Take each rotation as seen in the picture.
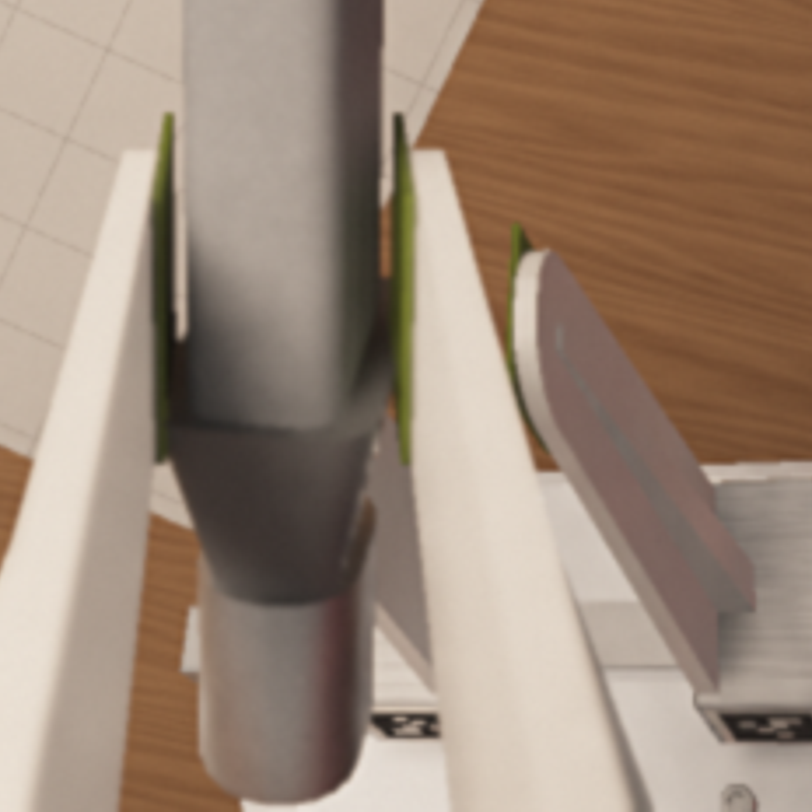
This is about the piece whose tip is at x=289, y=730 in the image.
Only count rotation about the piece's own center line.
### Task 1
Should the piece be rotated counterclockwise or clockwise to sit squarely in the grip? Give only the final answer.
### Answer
Counterclockwise
